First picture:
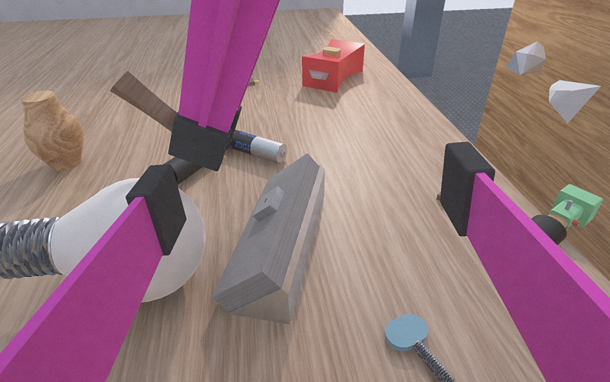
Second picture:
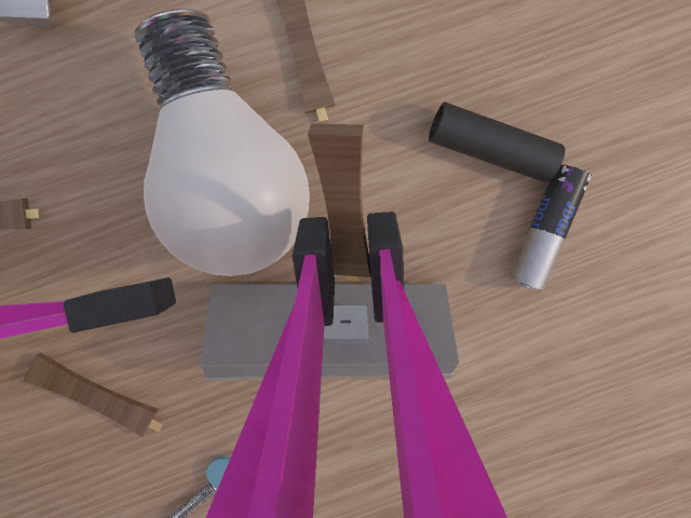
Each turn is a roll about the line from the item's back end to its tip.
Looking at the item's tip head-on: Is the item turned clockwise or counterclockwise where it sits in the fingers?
counterclockwise

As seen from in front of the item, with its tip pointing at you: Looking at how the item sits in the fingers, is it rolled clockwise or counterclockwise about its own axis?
counterclockwise
